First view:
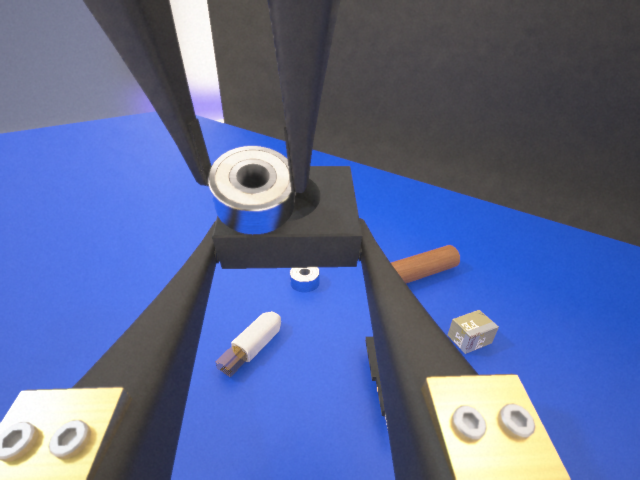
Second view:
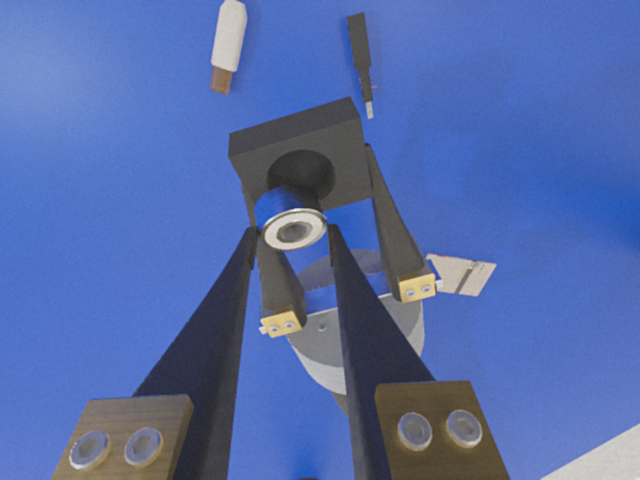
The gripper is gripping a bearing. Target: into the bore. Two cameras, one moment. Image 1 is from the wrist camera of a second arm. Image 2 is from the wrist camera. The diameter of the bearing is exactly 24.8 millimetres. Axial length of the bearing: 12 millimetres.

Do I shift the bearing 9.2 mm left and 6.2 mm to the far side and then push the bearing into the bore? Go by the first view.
No. That move goes the wrong way. Swing the bearing's rear end 3° left and 10° to the far side, pivoting on its leading end. Shift the bearing 9.2 mm right and 6.2 mm to the far side. Then push it straight in.
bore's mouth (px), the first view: (283, 195)
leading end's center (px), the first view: (255, 201)
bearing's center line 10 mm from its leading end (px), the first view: (253, 179)
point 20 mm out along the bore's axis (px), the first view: (279, 143)
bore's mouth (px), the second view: (301, 180)
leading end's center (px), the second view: (287, 208)
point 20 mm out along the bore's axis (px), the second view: (308, 218)
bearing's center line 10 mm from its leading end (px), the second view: (293, 228)
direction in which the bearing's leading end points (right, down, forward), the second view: [-0.27, -0.80, 0.53]
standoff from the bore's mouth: 3.9 mm
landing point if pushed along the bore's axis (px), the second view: (286, 201)
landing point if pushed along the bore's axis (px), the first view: (256, 210)
